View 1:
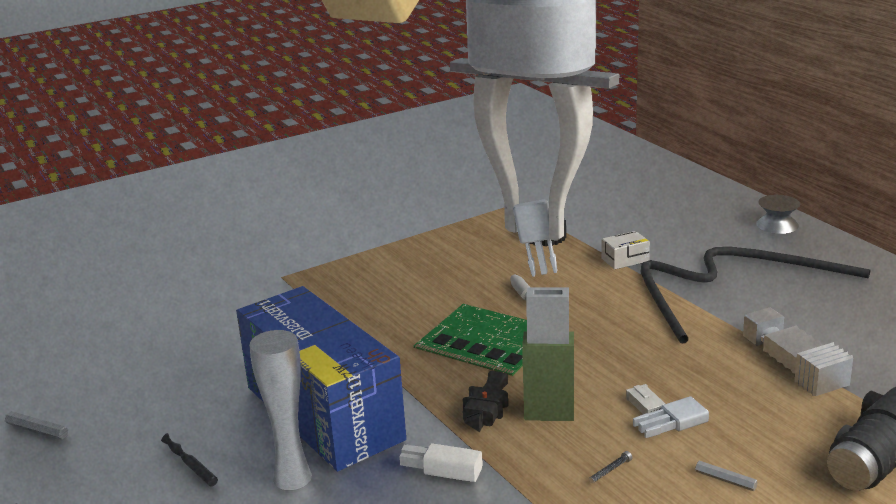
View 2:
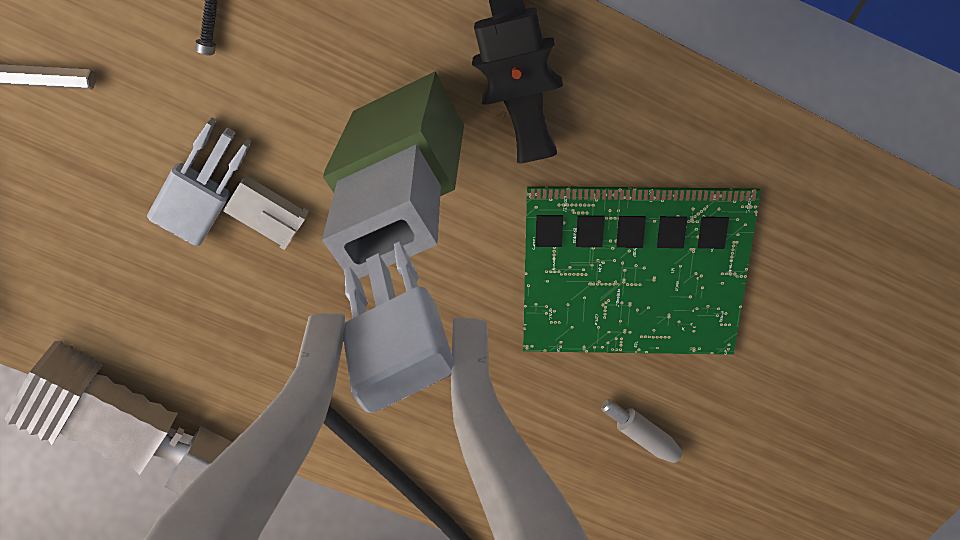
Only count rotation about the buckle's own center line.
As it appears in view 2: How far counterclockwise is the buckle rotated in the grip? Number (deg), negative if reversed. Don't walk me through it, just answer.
26
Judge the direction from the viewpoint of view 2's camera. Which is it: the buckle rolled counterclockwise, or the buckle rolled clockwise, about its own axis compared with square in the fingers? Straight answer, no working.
Counterclockwise
